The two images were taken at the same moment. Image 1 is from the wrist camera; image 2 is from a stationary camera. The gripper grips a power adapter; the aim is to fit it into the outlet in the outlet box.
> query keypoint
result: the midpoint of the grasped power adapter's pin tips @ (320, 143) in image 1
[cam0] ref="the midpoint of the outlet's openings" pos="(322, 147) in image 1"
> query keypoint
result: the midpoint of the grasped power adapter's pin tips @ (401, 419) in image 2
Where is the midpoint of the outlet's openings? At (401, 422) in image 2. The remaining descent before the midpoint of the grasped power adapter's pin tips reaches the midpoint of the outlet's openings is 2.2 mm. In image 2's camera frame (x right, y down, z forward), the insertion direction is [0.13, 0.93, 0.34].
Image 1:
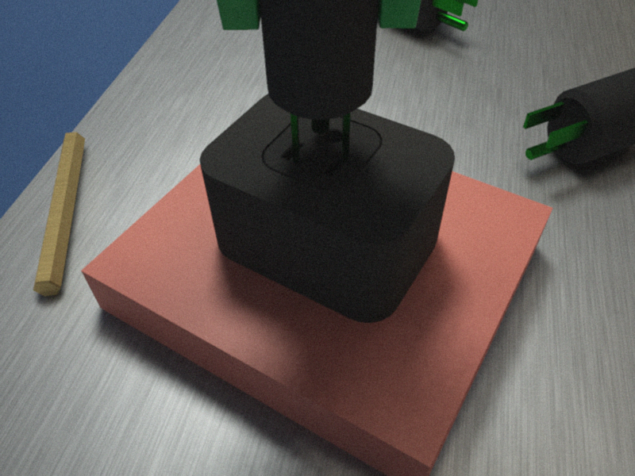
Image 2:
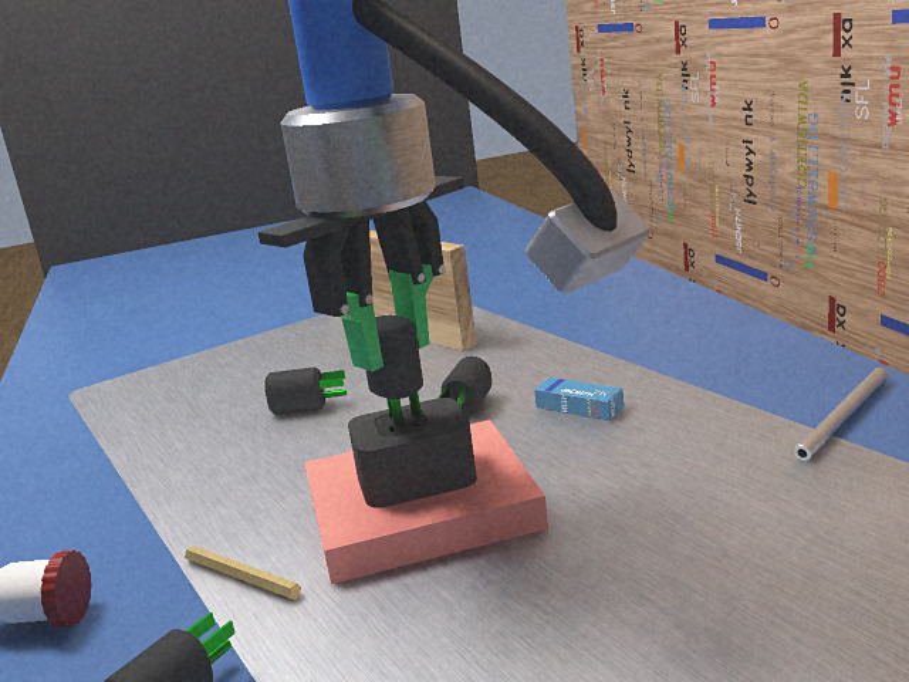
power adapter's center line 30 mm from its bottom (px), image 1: (319, 39)
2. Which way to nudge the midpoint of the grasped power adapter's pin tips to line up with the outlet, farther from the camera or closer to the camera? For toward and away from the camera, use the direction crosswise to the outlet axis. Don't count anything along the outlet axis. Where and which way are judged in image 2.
farther
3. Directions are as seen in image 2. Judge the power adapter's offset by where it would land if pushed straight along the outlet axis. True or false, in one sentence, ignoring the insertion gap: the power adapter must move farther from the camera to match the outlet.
True, it must move farther from the camera.
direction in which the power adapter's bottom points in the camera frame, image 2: [0.13, 0.93, 0.34]
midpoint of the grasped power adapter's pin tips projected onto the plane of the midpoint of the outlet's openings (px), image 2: (402, 423)
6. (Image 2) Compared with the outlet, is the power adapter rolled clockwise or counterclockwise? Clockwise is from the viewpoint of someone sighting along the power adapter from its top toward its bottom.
counterclockwise
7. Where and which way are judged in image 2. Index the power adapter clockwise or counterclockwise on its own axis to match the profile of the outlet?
clockwise
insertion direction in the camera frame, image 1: [0.01, 0.66, 0.75]
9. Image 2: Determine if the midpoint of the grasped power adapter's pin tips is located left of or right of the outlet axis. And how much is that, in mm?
0 mm
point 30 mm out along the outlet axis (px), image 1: (321, 45)
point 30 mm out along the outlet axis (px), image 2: (393, 370)
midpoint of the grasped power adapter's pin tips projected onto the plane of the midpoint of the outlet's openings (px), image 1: (320, 149)
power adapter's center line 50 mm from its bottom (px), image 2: (387, 330)
